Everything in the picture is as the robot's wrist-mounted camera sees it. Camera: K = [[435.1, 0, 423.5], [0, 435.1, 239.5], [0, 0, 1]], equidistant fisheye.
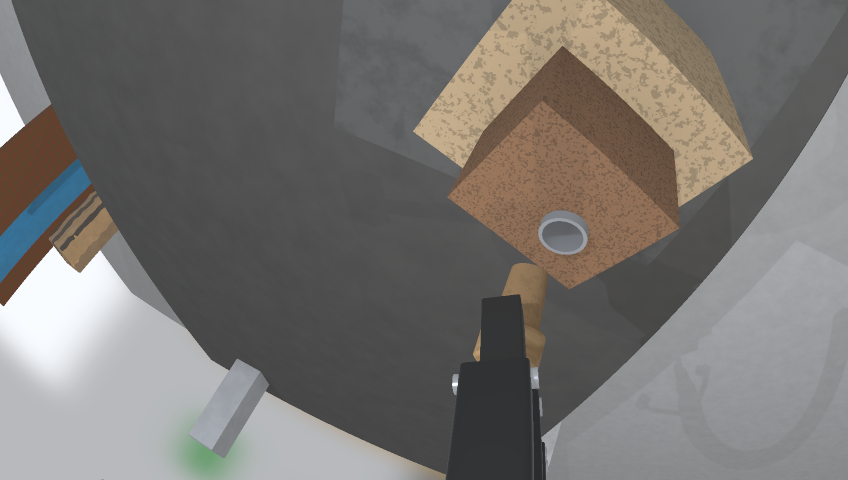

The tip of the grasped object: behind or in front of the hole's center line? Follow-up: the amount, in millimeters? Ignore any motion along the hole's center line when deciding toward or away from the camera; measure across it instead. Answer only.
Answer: Behind, 2.3 mm
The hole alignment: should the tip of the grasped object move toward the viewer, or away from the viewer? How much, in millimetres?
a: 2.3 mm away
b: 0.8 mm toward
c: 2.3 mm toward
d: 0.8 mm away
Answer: c
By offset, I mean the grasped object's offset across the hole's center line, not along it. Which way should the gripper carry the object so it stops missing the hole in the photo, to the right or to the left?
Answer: It should carry it to the right.
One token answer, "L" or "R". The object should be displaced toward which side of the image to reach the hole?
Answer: R
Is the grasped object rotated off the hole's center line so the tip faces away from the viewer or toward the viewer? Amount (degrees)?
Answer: Toward, 13°
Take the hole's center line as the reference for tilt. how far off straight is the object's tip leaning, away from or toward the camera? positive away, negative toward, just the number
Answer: -13°
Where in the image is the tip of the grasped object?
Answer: (529, 272)
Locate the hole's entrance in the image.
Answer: (562, 237)
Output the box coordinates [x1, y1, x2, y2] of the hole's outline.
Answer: [542, 221, 583, 251]
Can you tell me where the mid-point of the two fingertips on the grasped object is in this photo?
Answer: (510, 339)
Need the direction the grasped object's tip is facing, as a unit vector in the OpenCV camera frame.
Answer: [0.33, -0.83, 0.45]
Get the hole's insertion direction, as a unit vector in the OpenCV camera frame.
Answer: [0.38, -0.69, 0.61]
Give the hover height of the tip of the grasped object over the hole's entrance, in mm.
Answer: 17.8 mm
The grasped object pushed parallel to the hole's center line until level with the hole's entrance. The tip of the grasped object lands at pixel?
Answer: (541, 235)
